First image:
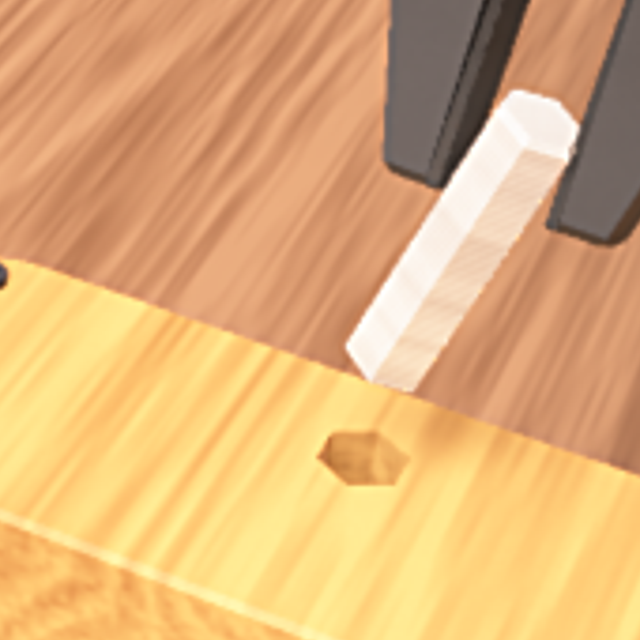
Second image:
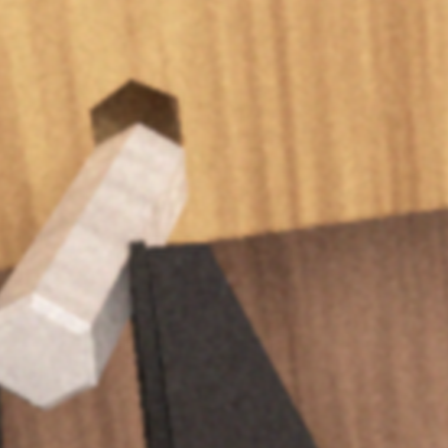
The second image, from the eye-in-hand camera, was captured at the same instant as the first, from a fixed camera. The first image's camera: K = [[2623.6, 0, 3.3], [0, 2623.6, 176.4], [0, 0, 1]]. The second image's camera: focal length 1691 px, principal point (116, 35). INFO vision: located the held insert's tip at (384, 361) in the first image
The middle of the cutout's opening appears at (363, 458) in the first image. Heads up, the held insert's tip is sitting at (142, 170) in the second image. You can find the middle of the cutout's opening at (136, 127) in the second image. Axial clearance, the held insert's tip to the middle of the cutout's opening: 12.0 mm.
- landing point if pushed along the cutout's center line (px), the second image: (131, 118)
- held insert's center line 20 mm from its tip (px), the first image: (484, 209)
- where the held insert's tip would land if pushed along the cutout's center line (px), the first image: (364, 464)
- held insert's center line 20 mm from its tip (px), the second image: (79, 281)
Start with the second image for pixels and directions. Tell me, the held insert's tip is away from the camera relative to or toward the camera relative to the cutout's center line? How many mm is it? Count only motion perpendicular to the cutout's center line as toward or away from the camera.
1 mm toward
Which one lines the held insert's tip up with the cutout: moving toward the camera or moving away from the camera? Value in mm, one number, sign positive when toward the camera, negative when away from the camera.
-1
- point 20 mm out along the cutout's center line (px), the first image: (397, 284)
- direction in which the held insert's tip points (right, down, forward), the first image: [-0.33, 0.69, 0.64]
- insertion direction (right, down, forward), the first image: [-0.07, 0.82, 0.56]
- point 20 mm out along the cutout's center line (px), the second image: (158, 218)
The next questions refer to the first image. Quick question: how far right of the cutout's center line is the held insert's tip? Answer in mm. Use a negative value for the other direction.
0
